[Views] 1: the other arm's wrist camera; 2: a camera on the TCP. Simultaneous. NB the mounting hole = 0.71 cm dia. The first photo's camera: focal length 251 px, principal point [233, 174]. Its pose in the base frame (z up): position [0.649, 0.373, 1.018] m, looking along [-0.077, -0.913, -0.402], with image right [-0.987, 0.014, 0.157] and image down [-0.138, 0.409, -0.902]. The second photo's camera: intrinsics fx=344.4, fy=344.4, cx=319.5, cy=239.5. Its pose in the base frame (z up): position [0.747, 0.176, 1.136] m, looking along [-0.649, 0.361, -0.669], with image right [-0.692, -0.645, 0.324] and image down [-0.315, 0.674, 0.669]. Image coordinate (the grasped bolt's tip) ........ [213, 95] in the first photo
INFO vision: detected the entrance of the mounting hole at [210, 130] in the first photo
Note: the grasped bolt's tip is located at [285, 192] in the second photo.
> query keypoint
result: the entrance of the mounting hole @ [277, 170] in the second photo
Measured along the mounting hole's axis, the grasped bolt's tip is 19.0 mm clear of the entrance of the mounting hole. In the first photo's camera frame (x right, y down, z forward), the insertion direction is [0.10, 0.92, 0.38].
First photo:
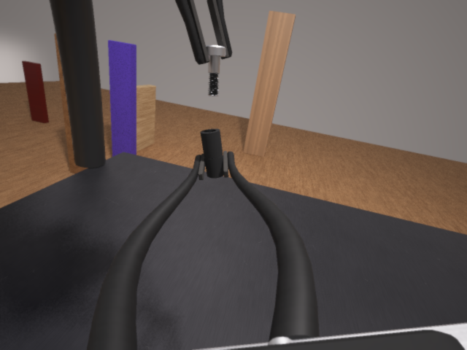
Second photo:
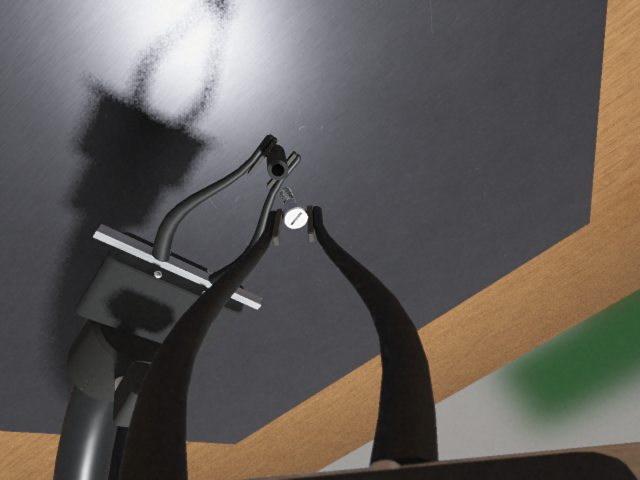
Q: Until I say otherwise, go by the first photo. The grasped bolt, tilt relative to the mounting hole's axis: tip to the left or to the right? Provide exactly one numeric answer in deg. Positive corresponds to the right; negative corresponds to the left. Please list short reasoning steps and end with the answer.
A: Tip at [213, 95]
20 mm back along its center line: [214, 54]
If it were straight, that would be at [208, 54]
The difference has a component of 6.2 px to the right
At about 1.98 px/mm, that's 6.2 / 1.98 = 3.1 mm
Its rear end leans asin(3.1 / 20) = 9° that way, so its tip points to the left
Final answer: -9
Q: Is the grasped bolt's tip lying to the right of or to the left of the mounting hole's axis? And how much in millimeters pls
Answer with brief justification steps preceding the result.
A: Tip at [213, 95], mounting hole at [210, 130]
Gap along the axis ≈ 19.0 mm
Pushed straight in, it lands at [217, 130]
Its miss has a component of 7.7 px to the right
Scale that way ≈ 1.77 px/mm
Offset = 7.7 / 1.77 = 4.4 mm
Final answer: 4.4 mm right
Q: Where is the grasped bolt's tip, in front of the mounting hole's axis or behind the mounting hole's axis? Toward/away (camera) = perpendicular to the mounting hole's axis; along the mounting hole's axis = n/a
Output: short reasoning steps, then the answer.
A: The first photo: tip at [213, 95], mounting hole at [210, 130]
The second photo: tip at [285, 192], mounting hole at [277, 170]
Let g be the gap along the axis, d the offset away from the first photo's camera, and s the offset to the right in the first photo
s ≈ 4.4 mm
In the first photo it looks 18.1 mm out along the axis: 0.98 g + 0.2 d = 18.1
In the second photo it looks 11.0 mm out along the axis: 0.37 g - 0.72 d + 0.59 s = 11.0
Solving: g = 18.9 mm, d = -2.0 mm
Final answer: In front
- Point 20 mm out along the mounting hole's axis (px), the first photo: [204, 94]
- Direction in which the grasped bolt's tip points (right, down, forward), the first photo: [-0.05, 0.93, 0.37]
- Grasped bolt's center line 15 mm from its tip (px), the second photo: [292, 208]
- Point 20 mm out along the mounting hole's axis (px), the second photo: [280, 185]
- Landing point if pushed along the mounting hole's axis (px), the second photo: [282, 177]
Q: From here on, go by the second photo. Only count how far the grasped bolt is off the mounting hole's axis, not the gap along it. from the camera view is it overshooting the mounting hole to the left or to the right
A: to the right
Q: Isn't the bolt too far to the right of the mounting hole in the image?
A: Yes
